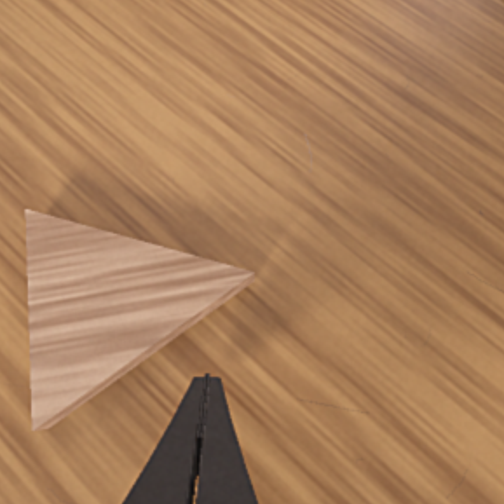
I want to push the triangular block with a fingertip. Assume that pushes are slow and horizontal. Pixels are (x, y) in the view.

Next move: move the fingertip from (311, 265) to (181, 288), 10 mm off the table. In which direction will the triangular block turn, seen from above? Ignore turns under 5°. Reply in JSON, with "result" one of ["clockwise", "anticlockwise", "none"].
{"result": "none"}
